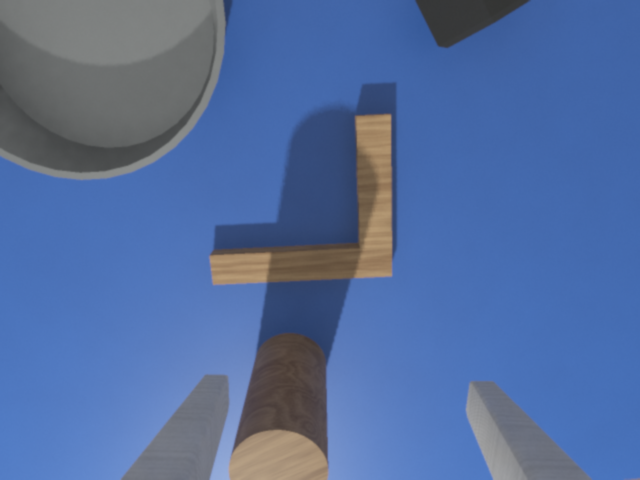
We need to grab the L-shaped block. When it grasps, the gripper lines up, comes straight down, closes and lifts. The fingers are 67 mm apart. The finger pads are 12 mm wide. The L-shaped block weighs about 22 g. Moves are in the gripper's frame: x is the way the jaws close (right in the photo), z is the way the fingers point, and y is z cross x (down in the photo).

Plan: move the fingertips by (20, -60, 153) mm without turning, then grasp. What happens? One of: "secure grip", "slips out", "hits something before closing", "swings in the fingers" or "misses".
secure grip

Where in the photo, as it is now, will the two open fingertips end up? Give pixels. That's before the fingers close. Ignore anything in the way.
(313, 132) and (434, 135)
